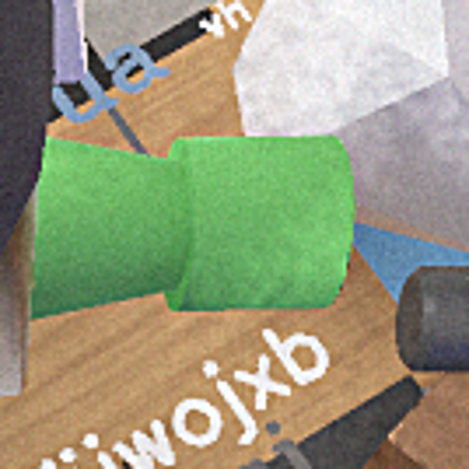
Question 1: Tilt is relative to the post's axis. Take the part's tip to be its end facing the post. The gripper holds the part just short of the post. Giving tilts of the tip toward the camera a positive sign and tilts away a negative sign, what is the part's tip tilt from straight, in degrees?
-2°
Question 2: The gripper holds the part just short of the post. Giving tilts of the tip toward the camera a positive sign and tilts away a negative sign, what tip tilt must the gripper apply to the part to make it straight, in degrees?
+2°
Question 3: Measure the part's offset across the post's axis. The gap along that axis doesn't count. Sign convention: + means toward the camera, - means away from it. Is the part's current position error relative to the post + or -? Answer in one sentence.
The error is -.
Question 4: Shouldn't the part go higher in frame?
No
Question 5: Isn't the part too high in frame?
Yes
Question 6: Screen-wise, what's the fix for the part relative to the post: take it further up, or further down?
Take it further down on the screen.
